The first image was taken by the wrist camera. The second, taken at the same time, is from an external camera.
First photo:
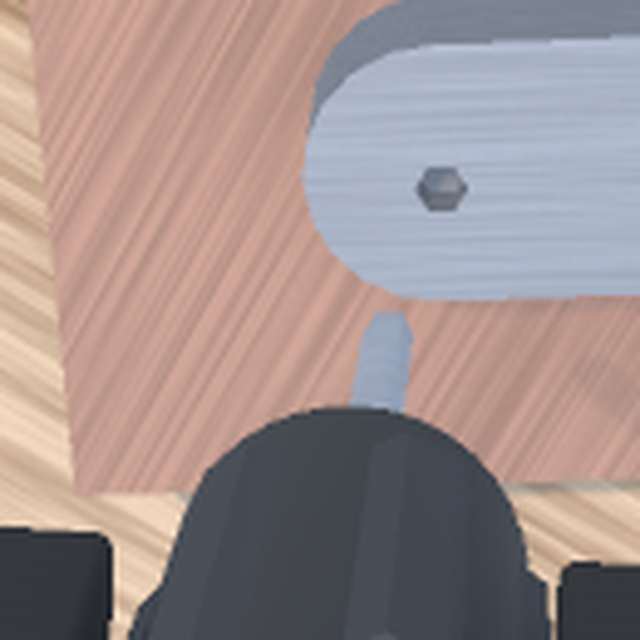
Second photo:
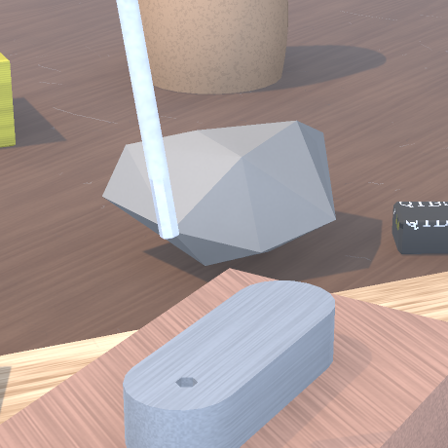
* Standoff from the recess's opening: 28 mm
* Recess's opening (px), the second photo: x=186, y=382

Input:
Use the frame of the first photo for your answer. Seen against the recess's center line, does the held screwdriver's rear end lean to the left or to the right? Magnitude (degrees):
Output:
1° left

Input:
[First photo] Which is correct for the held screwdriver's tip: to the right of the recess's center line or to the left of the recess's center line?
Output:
Left

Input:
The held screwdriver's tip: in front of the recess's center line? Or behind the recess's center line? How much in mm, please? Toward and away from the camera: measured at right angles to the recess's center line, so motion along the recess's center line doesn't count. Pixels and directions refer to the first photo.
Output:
1 mm in front

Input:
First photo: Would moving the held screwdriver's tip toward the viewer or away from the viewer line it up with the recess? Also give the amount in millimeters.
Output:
1 mm away
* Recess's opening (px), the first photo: x=441, y=189
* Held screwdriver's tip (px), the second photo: x=169, y=236
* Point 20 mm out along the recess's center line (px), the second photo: x=185, y=275
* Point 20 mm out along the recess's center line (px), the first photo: x=436, y=296
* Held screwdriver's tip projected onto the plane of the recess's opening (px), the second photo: x=172, y=388
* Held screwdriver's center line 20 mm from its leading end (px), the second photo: x=147, y=115
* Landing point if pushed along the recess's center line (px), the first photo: x=400, y=178
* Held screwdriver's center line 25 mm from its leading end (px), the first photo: x=373, y=427

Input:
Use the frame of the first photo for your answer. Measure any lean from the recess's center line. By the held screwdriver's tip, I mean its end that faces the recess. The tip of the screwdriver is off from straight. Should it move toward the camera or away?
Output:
toward
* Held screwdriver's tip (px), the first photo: x=388, y=332
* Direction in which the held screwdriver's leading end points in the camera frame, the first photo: [0.06, -0.22, 0.97]
